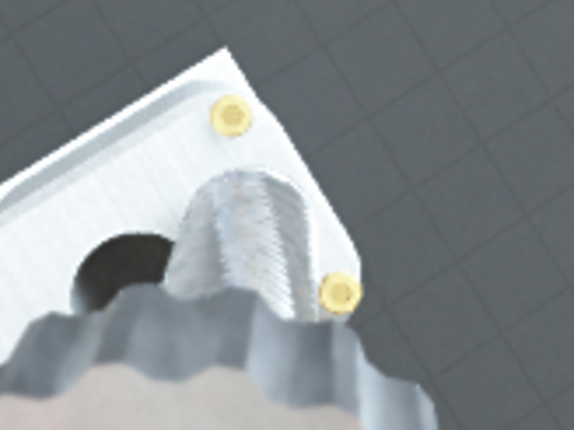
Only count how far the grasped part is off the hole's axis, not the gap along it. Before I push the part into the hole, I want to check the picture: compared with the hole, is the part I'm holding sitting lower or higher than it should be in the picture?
higher

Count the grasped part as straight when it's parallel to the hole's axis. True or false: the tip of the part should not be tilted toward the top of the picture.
True

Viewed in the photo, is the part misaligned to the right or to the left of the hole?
Right

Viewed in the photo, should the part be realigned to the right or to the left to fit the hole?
Left

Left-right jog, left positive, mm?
16.4 mm

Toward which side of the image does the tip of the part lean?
Right
